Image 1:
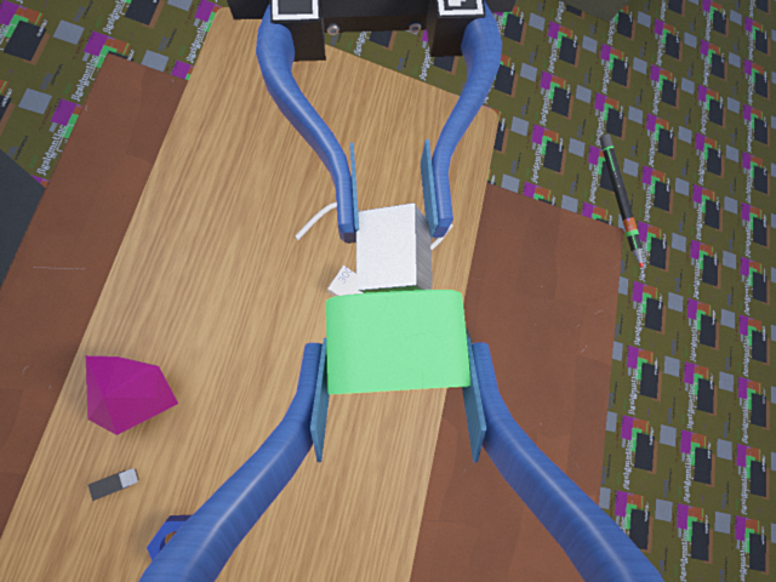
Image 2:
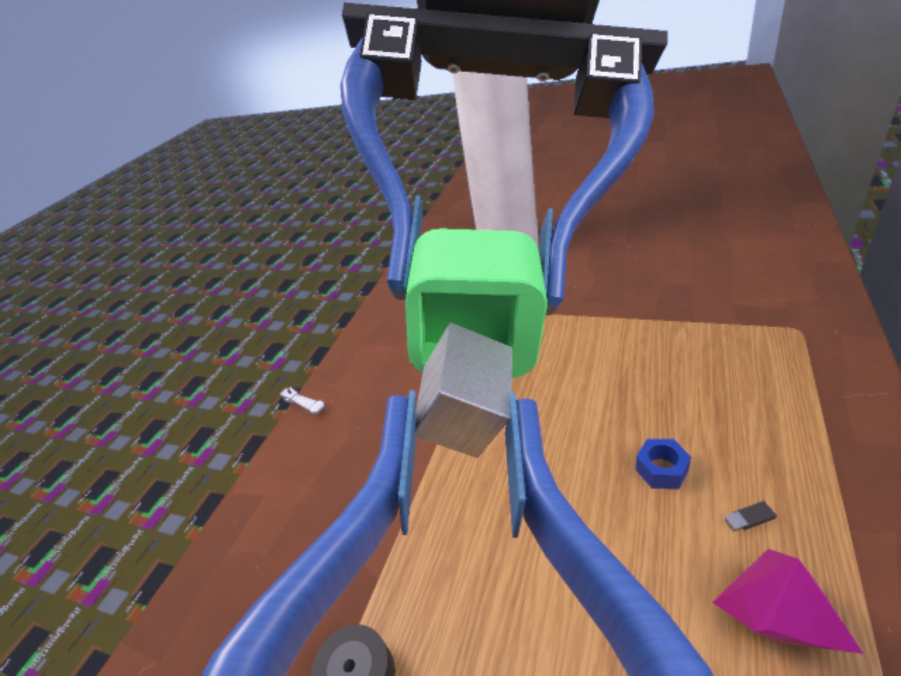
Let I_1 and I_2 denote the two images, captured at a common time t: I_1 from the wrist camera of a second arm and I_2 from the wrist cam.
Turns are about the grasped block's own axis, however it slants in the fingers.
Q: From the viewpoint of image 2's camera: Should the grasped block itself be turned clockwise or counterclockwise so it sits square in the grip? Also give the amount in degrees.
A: counterclockwise, 23 degrees
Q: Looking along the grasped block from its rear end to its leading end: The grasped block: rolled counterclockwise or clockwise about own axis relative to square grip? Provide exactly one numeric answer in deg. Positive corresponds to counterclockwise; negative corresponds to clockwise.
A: -23
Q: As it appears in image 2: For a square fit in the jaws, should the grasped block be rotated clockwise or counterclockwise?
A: counterclockwise
